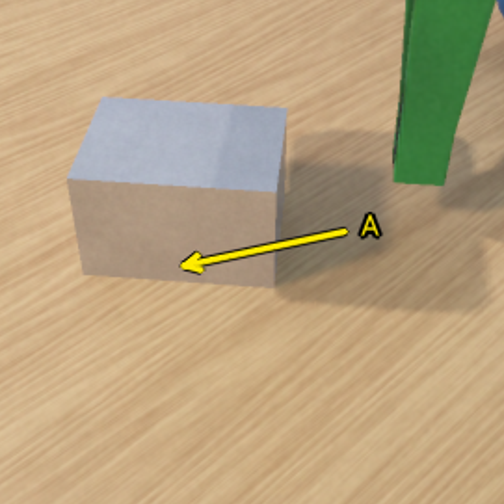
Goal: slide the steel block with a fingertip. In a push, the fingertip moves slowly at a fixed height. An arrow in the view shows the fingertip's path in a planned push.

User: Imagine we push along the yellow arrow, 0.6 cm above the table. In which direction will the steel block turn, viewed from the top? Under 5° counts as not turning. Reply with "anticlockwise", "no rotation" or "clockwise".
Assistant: clockwise
